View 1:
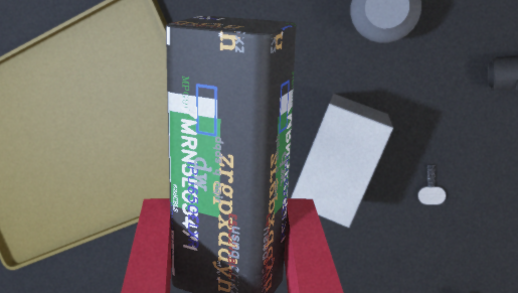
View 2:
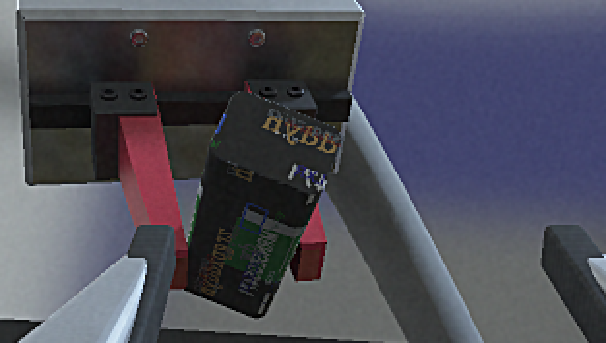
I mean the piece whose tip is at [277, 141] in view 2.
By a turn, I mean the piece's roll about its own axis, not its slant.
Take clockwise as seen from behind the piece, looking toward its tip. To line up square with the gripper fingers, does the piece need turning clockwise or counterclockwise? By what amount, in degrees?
clockwise, 28 degrees
